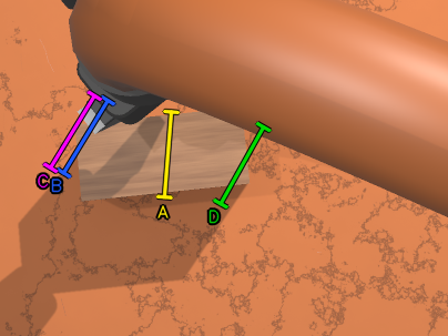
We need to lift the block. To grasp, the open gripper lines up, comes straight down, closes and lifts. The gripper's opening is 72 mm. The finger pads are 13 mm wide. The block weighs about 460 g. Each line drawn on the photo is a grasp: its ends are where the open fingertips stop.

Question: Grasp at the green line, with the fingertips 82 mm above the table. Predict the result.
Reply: It slips out as the fingers close.
